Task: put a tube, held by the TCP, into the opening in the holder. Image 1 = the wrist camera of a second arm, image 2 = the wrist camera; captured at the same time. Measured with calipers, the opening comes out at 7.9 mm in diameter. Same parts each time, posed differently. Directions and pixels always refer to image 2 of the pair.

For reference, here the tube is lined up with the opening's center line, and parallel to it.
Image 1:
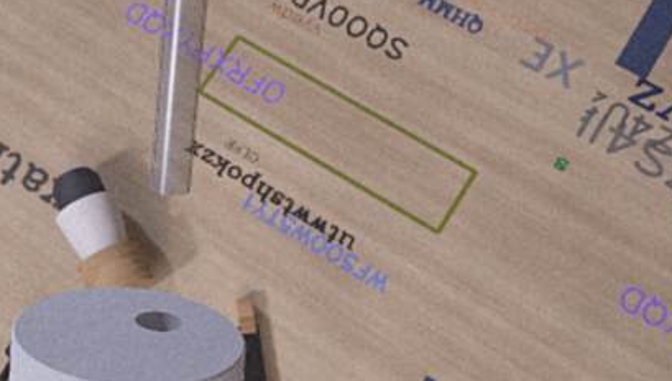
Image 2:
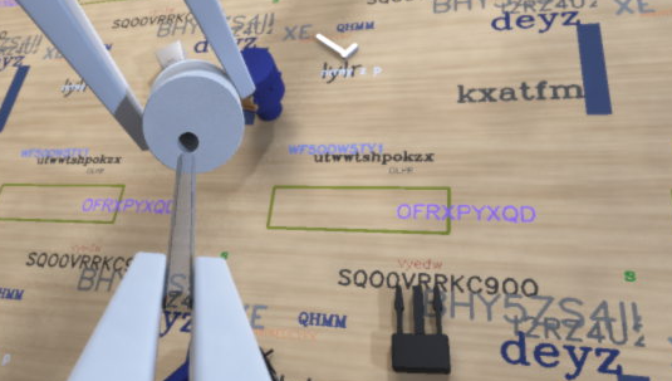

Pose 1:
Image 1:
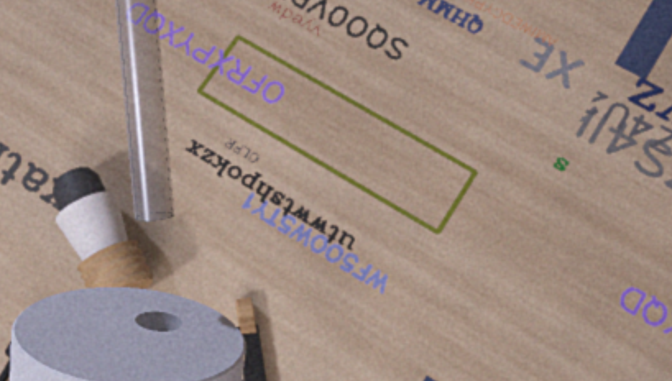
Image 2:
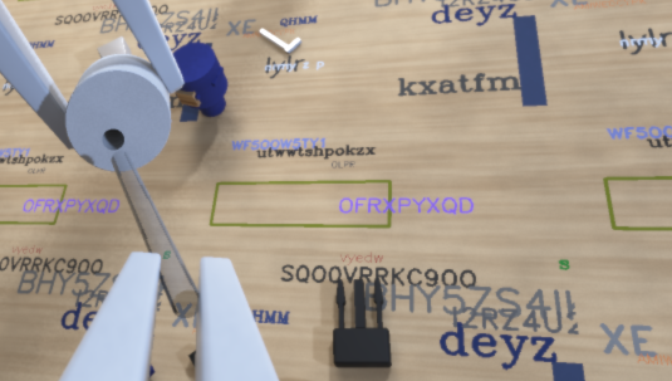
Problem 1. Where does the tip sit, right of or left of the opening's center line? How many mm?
Right, 3.8 mm
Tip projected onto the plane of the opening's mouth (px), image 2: [123, 145]
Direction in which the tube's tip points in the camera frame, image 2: [-0.24, -0.22, 0.94]

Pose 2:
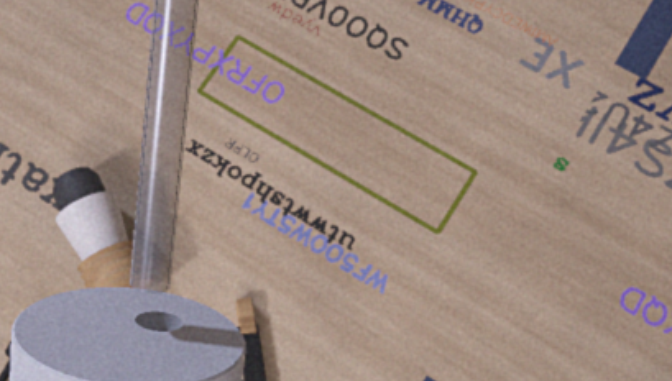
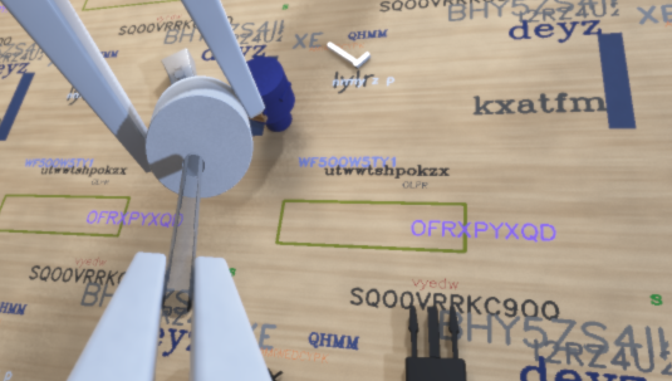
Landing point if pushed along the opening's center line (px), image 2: [194, 155]
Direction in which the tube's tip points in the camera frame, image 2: [0.03, -0.21, 0.98]

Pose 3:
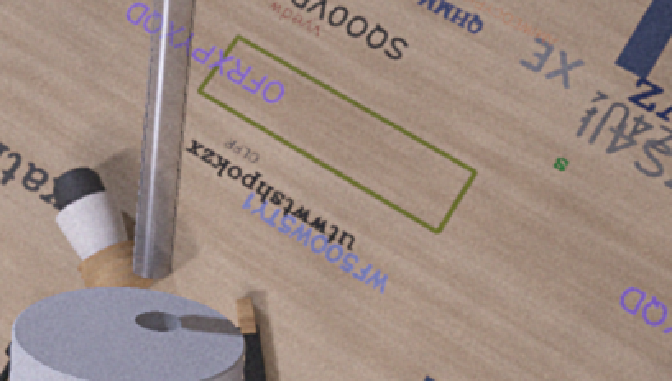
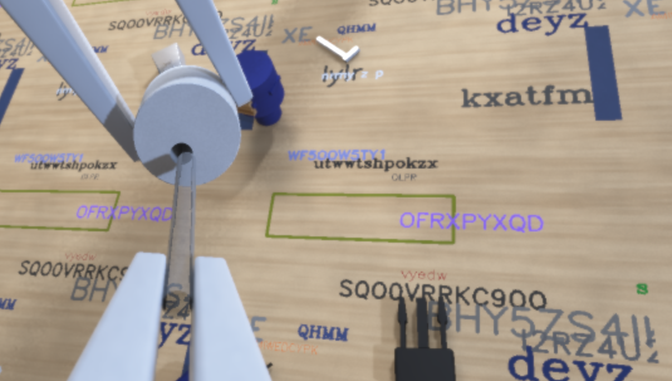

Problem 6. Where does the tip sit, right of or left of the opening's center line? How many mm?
Right, 2.0 mm
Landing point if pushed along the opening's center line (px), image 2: [187, 154]
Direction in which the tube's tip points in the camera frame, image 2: [0.01, -0.21, 0.98]

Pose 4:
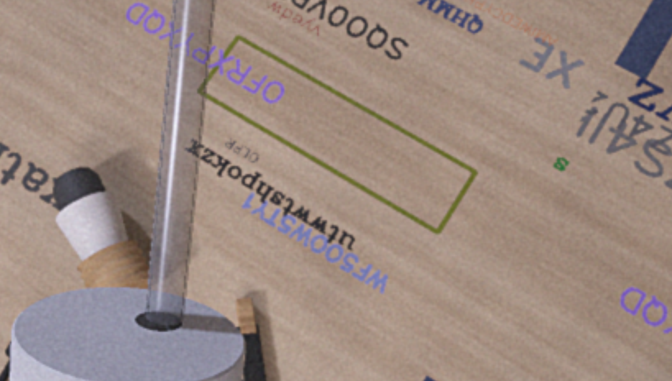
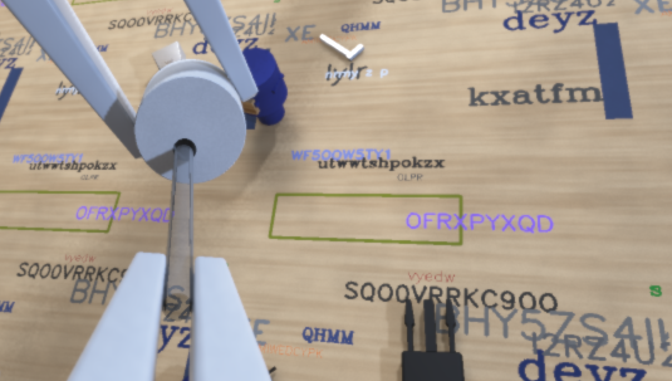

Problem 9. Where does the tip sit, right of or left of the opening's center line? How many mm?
Left, 0.2 mm
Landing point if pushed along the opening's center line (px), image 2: [183, 153]
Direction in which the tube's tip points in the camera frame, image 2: [0.00, -0.25, 0.97]

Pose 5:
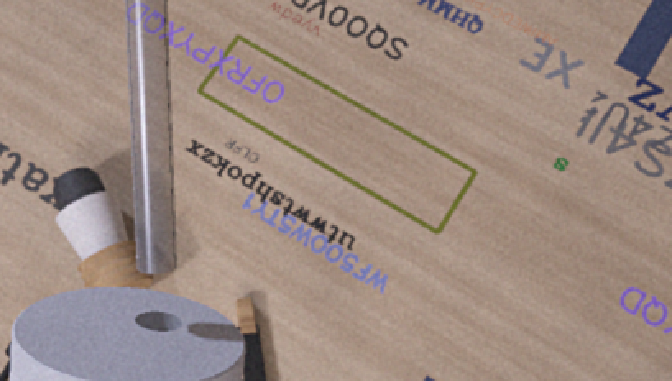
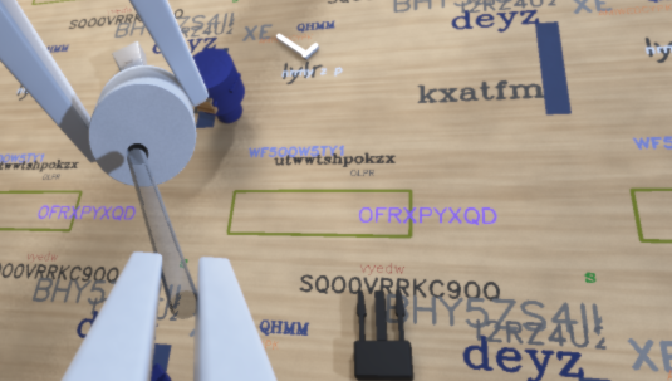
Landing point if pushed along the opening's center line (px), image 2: [137, 149]
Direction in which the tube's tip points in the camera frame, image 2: [-0.18, -0.23, 0.96]
